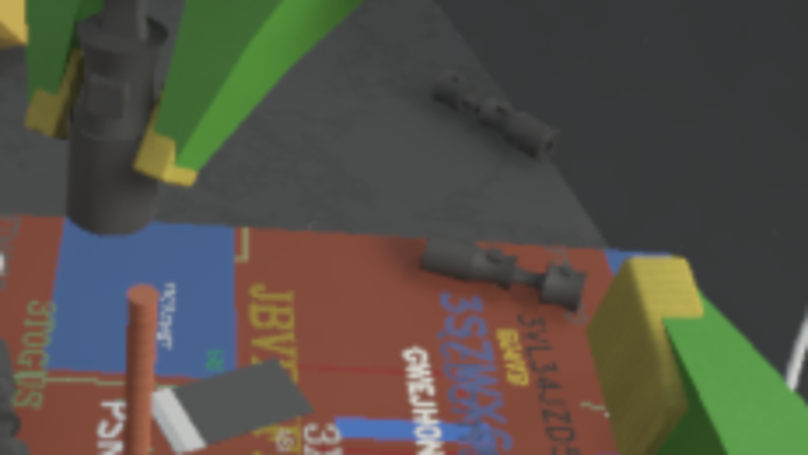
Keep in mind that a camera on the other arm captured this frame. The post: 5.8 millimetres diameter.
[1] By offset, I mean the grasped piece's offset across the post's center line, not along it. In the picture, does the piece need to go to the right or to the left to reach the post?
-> It needs to go to the right.
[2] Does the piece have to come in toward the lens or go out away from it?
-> out
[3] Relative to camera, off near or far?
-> Near
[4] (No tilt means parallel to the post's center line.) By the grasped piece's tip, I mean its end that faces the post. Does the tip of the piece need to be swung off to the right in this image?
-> Yes.
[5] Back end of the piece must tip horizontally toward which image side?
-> Left
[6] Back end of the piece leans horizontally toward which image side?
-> Right
